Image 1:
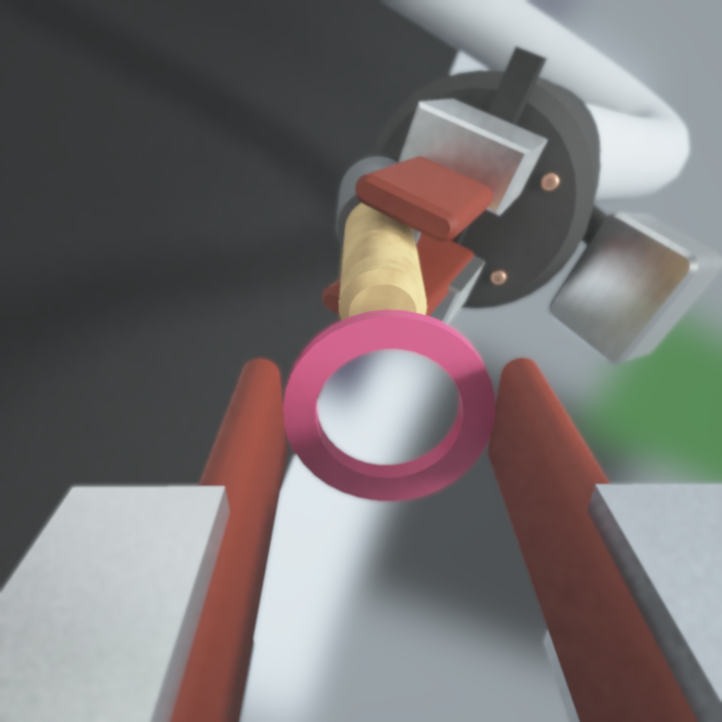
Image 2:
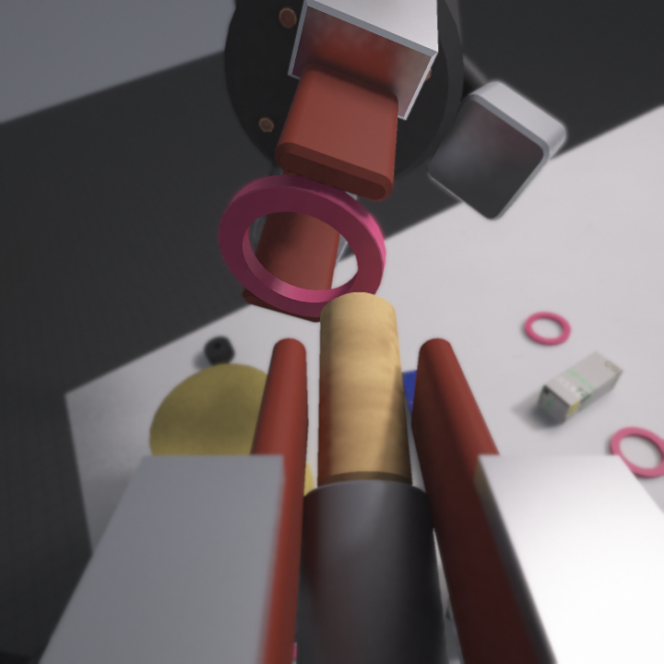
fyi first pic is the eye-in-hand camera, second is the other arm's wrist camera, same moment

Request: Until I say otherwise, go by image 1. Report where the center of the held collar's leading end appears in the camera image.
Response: (388, 405)
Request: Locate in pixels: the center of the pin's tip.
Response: (382, 314)
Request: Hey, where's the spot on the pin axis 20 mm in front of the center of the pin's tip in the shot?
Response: (386, 382)
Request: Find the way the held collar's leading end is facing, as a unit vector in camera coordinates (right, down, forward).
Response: [0.00, -0.41, 0.91]
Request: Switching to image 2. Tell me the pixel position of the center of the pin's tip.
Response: (357, 310)
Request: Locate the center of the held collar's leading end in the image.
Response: (299, 261)
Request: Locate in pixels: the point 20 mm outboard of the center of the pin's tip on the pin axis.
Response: (355, 246)
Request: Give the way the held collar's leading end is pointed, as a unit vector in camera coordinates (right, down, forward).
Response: [-0.22, 0.76, -0.61]
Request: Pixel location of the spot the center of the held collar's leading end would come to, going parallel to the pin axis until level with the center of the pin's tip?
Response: (297, 295)
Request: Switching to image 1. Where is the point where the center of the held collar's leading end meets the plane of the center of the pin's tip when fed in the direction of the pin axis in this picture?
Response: (386, 372)
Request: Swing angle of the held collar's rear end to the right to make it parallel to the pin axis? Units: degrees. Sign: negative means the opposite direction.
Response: -1.2
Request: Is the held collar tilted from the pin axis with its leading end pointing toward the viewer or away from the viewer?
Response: Away
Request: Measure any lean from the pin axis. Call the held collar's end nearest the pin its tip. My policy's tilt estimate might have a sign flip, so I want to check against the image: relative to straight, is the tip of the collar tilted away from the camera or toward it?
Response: The tip is tilted away from the camera.
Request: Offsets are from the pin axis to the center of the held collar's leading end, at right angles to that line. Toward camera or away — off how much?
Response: 14.2 mm away from the camera.
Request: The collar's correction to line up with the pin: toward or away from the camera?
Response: Toward
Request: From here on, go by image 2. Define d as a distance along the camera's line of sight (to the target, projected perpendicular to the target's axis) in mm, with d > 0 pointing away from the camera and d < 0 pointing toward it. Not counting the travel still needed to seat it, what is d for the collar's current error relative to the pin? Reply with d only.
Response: -5.1
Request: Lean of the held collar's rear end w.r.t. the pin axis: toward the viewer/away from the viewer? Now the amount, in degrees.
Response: Away, 3.6°
